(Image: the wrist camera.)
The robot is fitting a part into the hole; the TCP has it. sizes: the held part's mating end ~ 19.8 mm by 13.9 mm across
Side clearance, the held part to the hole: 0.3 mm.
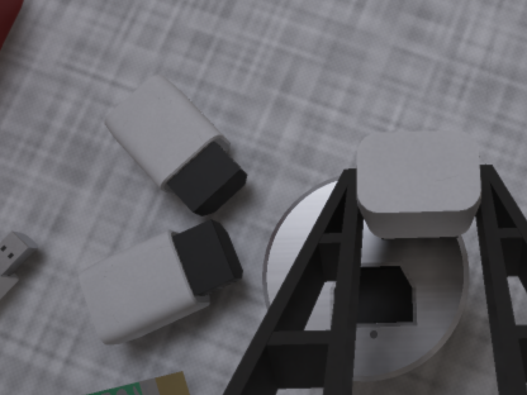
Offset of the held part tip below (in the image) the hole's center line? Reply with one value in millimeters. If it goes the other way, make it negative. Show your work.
Tip at (419, 213), hole at (373, 294)
Gap along the axis ≈ 1.7 mm
Pushed straight in, it lands at (419, 214)
Its miss has a component of 80.5 px up in the image
Scale that way ≈ 3.81 px/mm
Offset = 80.5 / 3.81 = 21.1 mm
=> -21.1
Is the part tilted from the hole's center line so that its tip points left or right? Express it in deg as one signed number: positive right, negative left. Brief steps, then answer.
Tip at (419, 213)
30 mm back along its center line: (418, 186)
If it were straight, that would be at (418, 192)
The difference has a component of 0.4 px right
At about 4.58 px/mm, that's 0.4 / 4.58 = 0.1 mm
Its rear end leans asin(0.1 / 30) = 0° that way
=> 0
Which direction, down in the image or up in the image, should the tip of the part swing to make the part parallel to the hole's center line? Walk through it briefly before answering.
Tip at (419, 213)
30 mm back along its center line: (418, 186)
If it were straight, that would be at (418, 192)
The difference has a component of 6.1 px up in the image
At about 4.5 px/mm, that's 6.1 / 4.5 = 1.4 mm
Its rear end leans asin(1.4 / 30) = 3° that way, so its tip points down in the image
=> Up
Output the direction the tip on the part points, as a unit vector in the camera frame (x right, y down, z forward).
[0.02, 0.26, 0.97]
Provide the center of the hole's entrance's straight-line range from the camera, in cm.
17.1 cm
